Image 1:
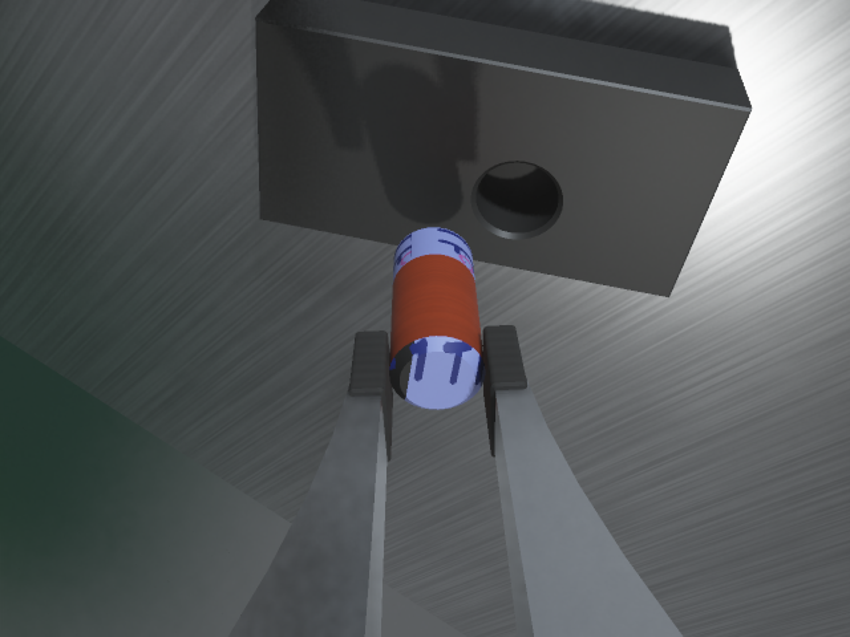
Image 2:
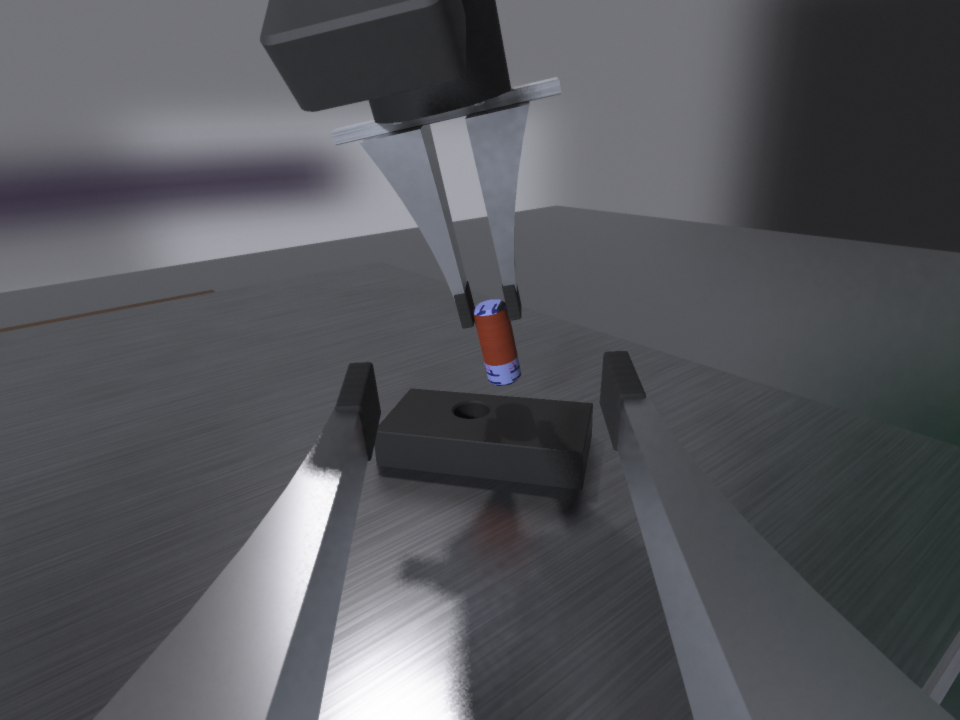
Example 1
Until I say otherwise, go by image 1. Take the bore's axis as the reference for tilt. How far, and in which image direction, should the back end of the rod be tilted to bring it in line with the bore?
8.6° to the left

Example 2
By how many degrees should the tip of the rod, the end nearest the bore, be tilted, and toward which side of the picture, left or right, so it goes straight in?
8.6° to the right

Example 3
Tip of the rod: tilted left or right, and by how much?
Left by 8.6°

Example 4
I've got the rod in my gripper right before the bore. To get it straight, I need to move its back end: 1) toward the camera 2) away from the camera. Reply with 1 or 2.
2

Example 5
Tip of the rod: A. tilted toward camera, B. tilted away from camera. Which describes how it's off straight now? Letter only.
B

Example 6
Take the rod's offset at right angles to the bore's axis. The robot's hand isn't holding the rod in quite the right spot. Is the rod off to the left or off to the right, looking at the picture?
It's off to the left.

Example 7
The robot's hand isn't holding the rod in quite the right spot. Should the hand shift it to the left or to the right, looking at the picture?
It should shift it to the right.

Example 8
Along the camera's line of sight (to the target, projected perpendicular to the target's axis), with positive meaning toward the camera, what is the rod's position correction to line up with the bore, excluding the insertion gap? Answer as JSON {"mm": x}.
{"mm": 9.3}

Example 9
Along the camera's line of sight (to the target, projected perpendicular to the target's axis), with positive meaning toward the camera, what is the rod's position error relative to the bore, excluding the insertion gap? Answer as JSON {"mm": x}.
{"mm": -9.3}

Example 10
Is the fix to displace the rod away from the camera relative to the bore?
No
